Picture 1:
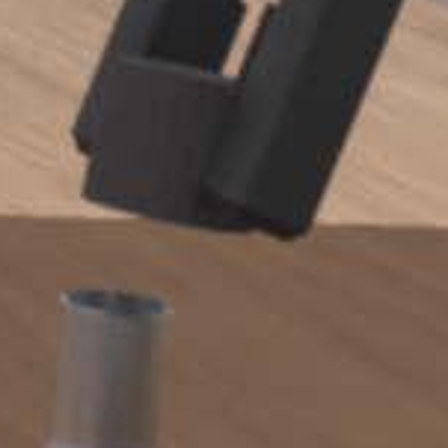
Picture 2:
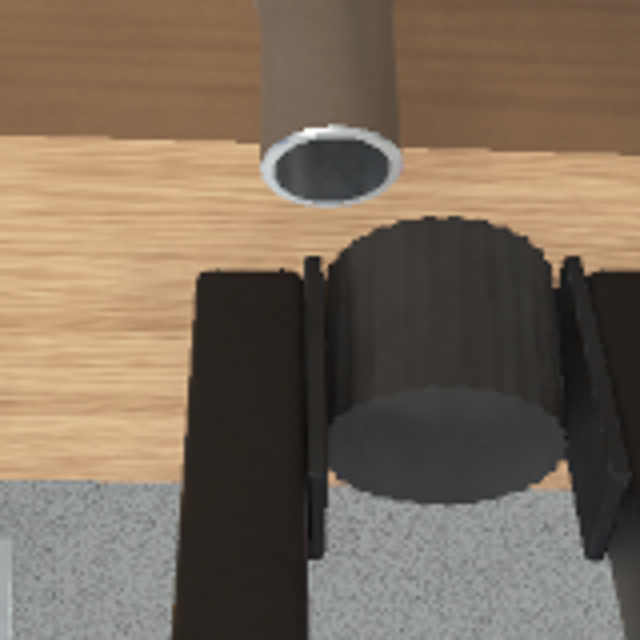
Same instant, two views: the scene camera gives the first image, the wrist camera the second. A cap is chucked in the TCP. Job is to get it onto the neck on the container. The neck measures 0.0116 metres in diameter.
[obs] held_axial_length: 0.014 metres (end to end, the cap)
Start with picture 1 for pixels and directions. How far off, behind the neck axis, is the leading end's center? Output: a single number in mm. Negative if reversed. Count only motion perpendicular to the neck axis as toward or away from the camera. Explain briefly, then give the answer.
Picture 1: leading end at (167, 214), neck at (117, 301)
Picture 2: leading end at (437, 288), neck at (331, 171)
Let g be the gap along the axis, d the offset away from picture 1's camera, and s the offset to the right in picture 1
s ≈ 3.9 mm
In picture 1 it looks 9.2 mm out along the axis: 0.97 g + 0.22 d = 9.2
In picture 2 it looks 7.8 mm across the axis (right is positive): -0.84 d + 0.54 s = 7.8
Solving: g = 11.0 mm, d = -6.8 mm
Final answer: -6.8

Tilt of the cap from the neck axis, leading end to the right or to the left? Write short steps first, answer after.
Leading end at (167, 214)
10 mm back along its center line: (187, 116)
If it were straight, that would be at (178, 116)
The difference has a component of 8.7 px to the right
At about 10.03 px/mm, that's 8.7 / 10.03 = 0.9 mm
Its back end leans asin(0.9 / 10) = 5° that way, so its leading end points to the left
Final answer: Left

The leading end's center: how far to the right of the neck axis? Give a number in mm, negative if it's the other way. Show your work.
Leading end at (167, 214), neck at (117, 301)
Gap along the axis ≈ 11.0 mm
Pushed straight on, it lands at (154, 321)
Its miss has a component of 38.6 px to the right
Scale that way ≈ 9.81 px/mm
Offset = 38.6 / 9.81 = 3.9 mm
Final answer: 3.9

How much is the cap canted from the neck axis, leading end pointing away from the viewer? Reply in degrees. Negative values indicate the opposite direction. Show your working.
Leading end at (167, 214)
10 mm back along its center line: (187, 116)
If it were straight, that would be at (178, 116)
The difference has a component of 1.9 px away from the viewer
At about 1.74 px/mm, that's 1.9 / 1.74 = 1.1 mm
Its back end leans asin(1.1 / 10) = 6° that way, so its leading end points toward the viewer
Final answer: -6

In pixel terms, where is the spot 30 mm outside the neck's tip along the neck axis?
(150, 11)

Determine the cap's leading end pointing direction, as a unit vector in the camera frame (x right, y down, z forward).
[-0.21, 0.97, 0.15]

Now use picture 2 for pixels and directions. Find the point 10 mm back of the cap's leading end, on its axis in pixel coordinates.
(440, 398)

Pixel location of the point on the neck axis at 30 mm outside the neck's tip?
(344, 524)

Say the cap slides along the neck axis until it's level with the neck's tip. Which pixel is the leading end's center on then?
(428, 168)

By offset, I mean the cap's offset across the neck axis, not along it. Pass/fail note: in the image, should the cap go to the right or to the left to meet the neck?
To the left

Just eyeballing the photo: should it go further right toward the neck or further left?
It should go further left.
